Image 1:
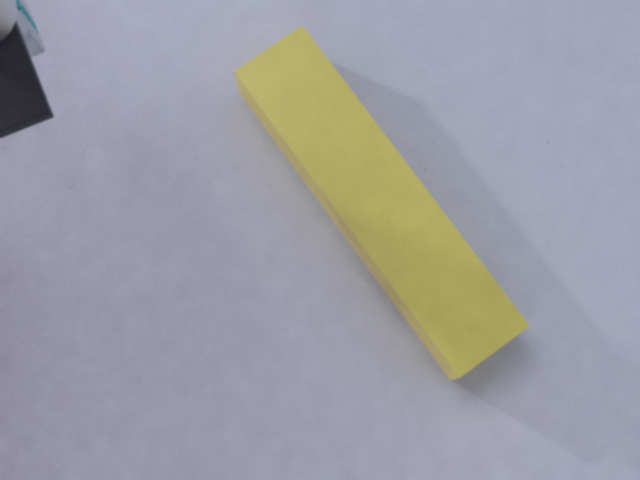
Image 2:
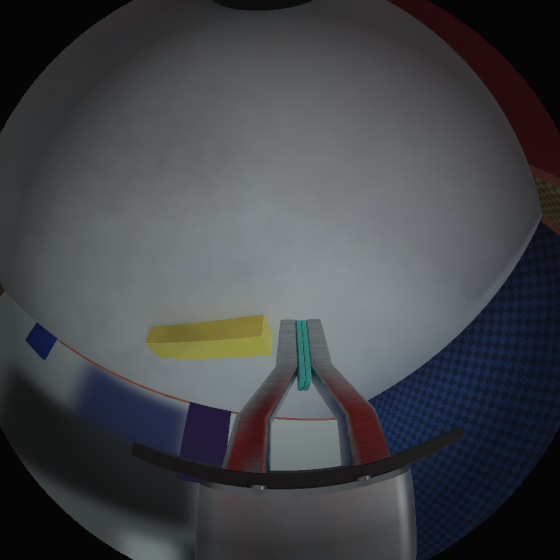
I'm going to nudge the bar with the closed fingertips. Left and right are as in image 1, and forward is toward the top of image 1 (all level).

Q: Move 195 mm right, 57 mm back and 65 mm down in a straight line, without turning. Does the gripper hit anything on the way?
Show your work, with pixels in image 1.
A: Path of the gripper's tip: [21, 34] to [477, 204]
Height above the table: 80 mm to 14 mm
After 164 mm, a finger hits the bar at [367, 170].
Answer: Yes
